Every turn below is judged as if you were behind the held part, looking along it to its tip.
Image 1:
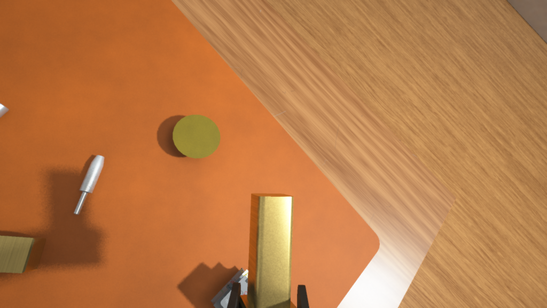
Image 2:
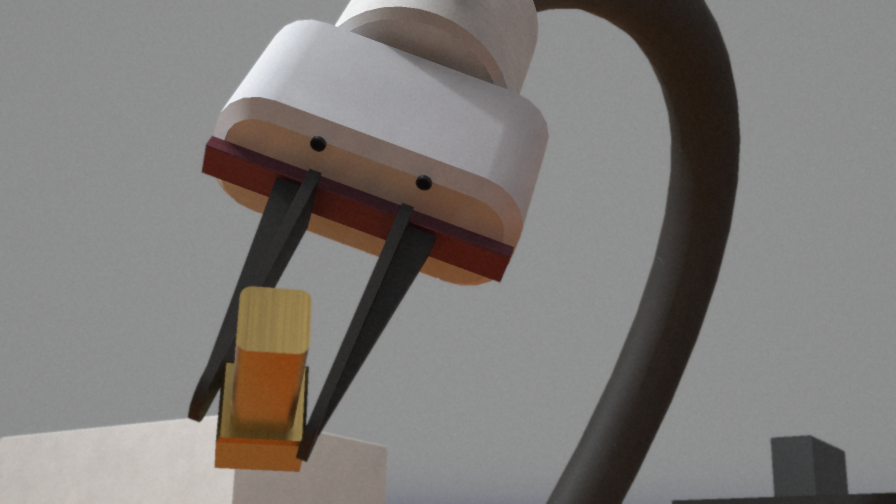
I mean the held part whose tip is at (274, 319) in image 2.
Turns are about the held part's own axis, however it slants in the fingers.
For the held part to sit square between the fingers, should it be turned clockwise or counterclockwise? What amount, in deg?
Counterclockwise, 18°
